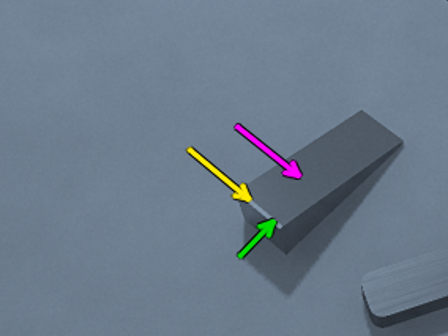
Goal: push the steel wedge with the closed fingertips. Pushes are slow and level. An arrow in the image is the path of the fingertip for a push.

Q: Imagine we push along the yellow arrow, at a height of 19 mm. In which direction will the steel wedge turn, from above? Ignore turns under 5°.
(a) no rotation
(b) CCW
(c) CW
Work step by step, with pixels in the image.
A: The push goes from (189, 149) to (248, 198).
In the image, it goes mostly right.
The center of mass is at (308, 185). Projected to the push's height, it's at (306, 175).
The push's line passes below the center of mass.
Pushing right, below the center of mass, turns it counterclockwise.
Answer: b
